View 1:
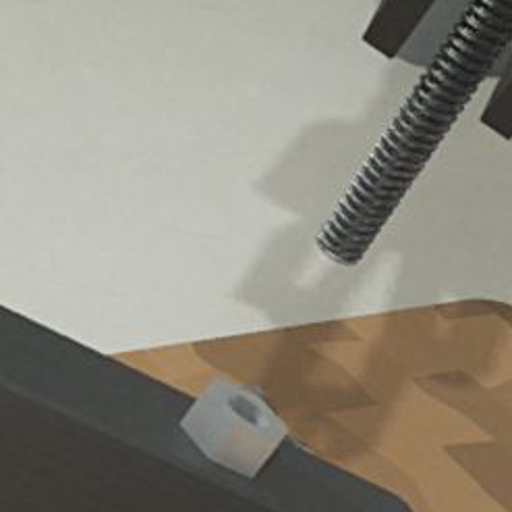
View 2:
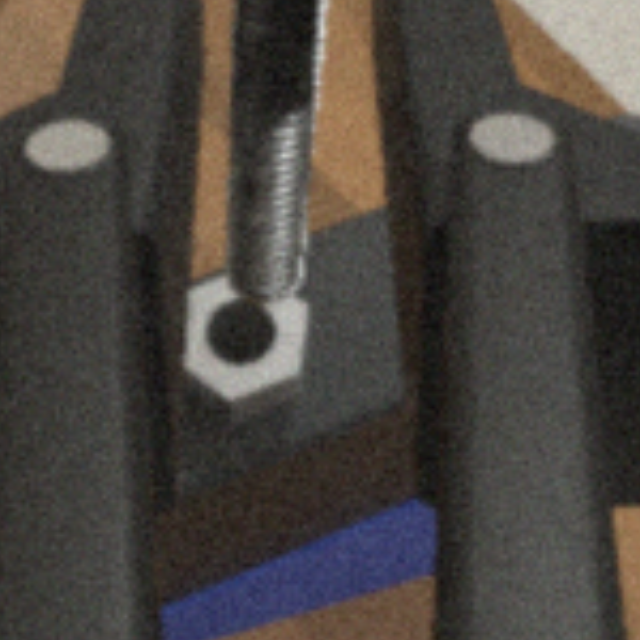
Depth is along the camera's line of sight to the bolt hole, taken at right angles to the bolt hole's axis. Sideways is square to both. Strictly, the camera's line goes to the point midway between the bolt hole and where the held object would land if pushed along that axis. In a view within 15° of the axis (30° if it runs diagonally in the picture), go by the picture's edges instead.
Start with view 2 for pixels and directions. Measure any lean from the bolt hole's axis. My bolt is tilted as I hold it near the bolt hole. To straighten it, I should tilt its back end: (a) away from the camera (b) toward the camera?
b
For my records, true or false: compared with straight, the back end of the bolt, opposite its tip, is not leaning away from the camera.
False
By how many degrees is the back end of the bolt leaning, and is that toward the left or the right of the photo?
4°, toward the right.
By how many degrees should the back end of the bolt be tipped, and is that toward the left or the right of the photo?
4°, toward the left.
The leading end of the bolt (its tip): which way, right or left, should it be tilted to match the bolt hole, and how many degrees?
Right, 4°
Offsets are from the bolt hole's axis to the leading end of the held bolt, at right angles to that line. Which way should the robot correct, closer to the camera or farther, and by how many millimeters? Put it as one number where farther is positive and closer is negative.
+6 mm
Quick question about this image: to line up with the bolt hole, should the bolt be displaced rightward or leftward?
It should be displaced leftward.
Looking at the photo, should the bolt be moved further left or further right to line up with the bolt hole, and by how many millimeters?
Further left, 3 mm
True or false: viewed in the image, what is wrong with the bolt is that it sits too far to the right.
True
